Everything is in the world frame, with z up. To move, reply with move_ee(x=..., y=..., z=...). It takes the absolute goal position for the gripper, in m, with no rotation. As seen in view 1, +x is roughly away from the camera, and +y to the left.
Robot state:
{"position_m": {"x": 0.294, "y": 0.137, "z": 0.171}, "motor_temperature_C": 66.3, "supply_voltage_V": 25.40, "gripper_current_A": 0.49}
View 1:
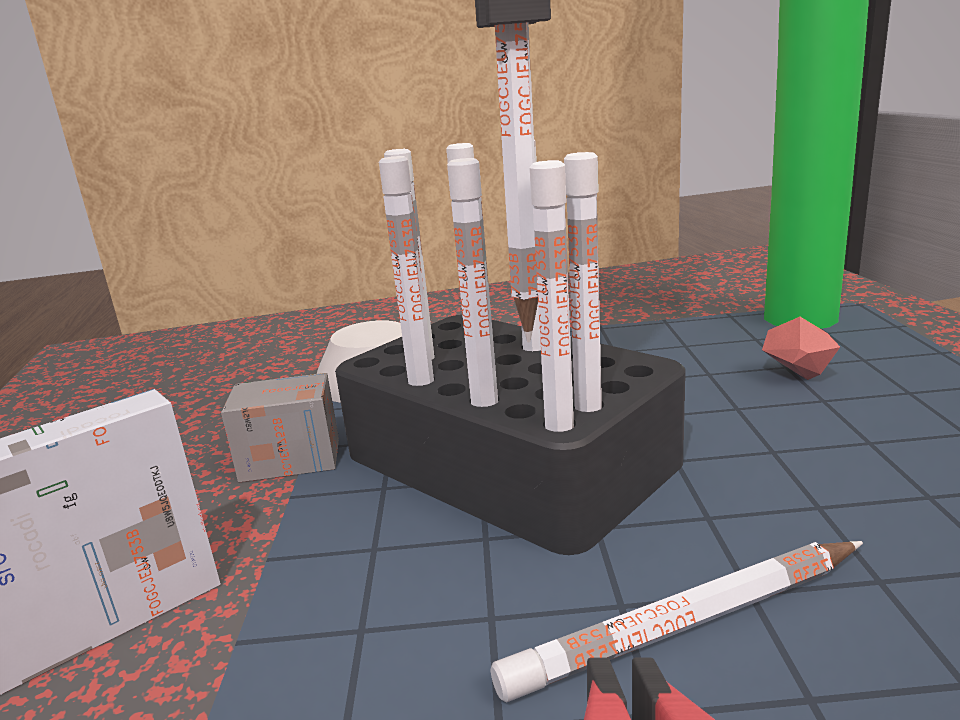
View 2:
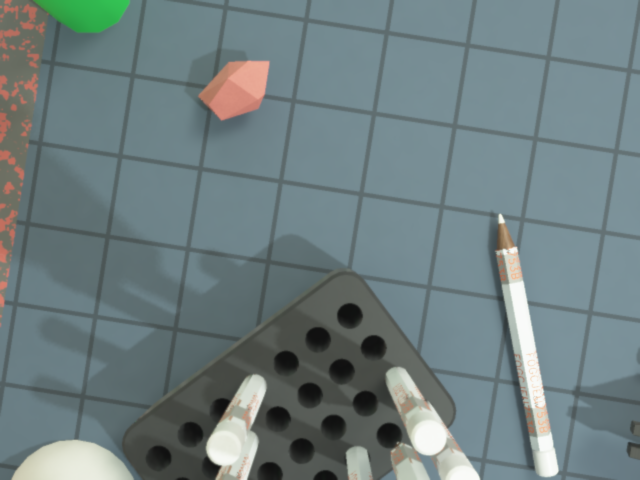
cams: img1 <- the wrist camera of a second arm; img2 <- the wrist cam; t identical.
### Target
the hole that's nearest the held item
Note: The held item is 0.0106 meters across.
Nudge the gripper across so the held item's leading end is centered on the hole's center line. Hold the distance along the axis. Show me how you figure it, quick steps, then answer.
Now at {"x": 0.294, "y": 0.137, "z": 0.171}
Move by {"x": 0.000, "y": 0.005, "z": 0.000}
x: 0.294 + 0.000 = 0.294
y: 0.137 + 0.005 = 0.142
z: 0.171 + 0.000 = 0.171
Answer: move_ee(x=0.294, y=0.142, z=0.171)
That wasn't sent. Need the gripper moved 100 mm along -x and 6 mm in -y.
move_ee(x=0.194, y=0.131, z=0.171)
